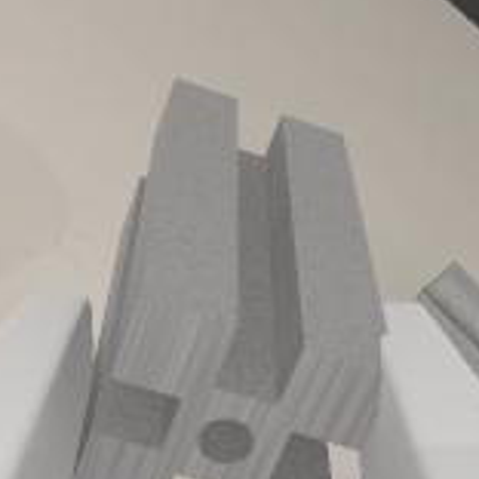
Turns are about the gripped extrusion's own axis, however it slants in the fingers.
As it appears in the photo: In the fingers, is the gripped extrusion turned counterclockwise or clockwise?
Clockwise
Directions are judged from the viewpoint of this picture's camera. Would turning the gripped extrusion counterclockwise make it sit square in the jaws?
Yes
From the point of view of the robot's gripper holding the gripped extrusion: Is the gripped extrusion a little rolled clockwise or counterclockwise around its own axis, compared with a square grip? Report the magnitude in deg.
Clockwise, 18°
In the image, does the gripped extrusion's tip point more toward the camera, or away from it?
Away
